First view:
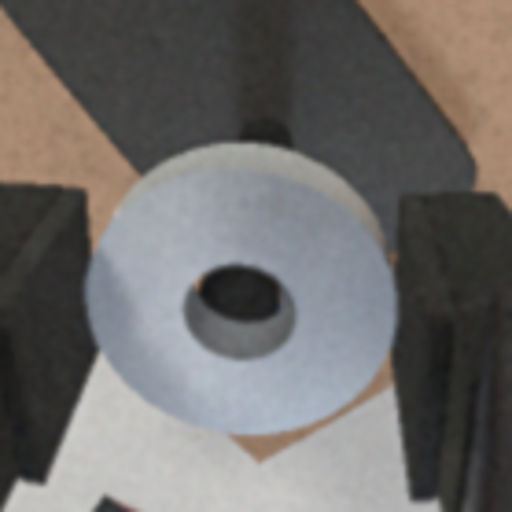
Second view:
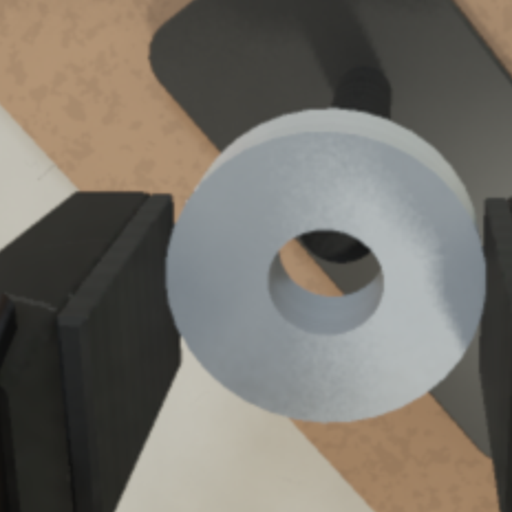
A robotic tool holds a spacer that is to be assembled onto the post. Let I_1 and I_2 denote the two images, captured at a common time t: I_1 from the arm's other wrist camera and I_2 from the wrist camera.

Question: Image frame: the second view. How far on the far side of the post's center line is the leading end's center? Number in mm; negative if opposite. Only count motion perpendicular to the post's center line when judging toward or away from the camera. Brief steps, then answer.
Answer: The second view: leading end at (332, 248), post at (340, 223)
The first view: leading end at (245, 278), post at (238, 300)
Let g be the gap along the axis, d the offset away from the second view's camera, and s the offset to the right in the second view
s ≈ -0.3 mm
In the second view it looks 2.8 mm out along the axis: 0.42 g + 0.91 d = 2.8
In the first view it looks -2.5 mm out along the axis: 0.51 g - 0.86 d = -2.5
Solving: g = 0.2 mm, d = 3.0 mm
=> +3.0
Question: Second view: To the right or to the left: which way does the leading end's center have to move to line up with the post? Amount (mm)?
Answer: 0.3 mm right
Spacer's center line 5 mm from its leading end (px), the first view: (241, 301)
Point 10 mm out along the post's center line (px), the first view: (230, 348)
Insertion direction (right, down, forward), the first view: [0.00, -0.22, 0.97]
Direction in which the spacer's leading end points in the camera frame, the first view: [0.00, -0.22, 0.97]
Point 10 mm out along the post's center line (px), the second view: (332, 267)
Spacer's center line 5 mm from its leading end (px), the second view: (328, 270)
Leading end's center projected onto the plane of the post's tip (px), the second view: (332, 247)
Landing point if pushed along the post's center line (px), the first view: (245, 277)
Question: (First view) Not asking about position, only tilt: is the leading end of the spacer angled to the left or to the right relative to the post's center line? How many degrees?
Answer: 0°
